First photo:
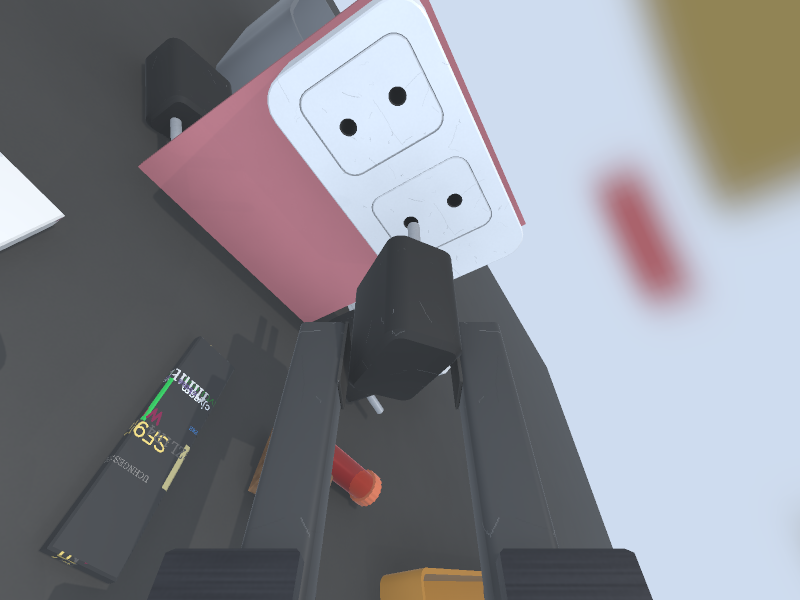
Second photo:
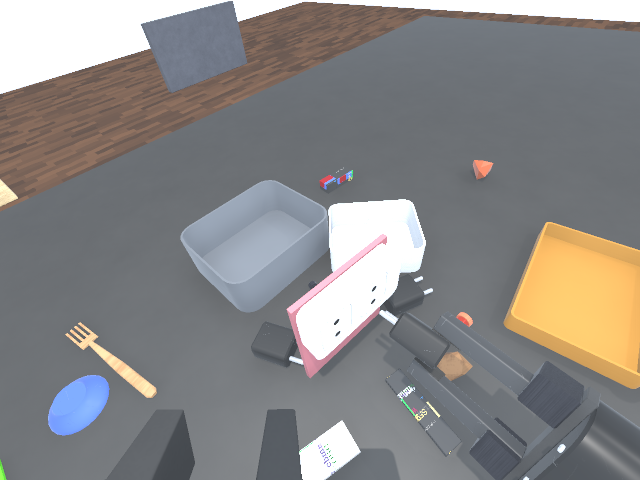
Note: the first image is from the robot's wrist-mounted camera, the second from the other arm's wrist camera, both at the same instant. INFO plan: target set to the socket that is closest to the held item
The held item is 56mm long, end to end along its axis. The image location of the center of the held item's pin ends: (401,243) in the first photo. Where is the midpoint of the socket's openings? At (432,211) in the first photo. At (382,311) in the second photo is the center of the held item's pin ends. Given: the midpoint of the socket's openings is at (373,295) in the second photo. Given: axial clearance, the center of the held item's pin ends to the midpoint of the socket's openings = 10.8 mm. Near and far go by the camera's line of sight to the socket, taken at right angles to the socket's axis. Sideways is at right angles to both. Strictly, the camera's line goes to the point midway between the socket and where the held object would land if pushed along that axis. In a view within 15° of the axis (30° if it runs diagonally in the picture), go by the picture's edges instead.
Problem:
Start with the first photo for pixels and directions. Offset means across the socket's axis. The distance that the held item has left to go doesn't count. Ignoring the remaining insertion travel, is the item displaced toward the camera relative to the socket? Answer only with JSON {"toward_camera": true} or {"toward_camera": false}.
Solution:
{"toward_camera": false}
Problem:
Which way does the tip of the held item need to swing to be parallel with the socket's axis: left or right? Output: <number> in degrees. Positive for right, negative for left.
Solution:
-1
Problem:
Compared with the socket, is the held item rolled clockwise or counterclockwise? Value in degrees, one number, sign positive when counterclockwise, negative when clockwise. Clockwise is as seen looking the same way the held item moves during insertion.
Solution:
33
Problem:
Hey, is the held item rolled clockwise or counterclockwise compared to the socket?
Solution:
Counterclockwise
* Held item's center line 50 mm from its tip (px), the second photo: (436,350)
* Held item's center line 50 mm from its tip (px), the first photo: (402,355)
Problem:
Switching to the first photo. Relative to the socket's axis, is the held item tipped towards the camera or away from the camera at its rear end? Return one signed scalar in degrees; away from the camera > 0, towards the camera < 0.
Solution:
7
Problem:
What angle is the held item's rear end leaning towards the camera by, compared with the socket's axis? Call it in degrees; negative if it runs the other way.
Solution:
-7
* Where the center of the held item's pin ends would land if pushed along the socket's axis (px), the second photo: (373,304)
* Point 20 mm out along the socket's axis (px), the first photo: (436,241)
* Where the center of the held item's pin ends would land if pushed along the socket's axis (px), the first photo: (401,228)
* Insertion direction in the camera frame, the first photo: [-0.01, -0.67, 0.74]
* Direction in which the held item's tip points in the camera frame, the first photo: [0.00, -0.76, 0.65]
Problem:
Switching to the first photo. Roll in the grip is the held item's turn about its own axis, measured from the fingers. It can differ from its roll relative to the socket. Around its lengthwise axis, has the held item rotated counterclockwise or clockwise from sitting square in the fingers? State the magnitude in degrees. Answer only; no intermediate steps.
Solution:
Clockwise, 27°
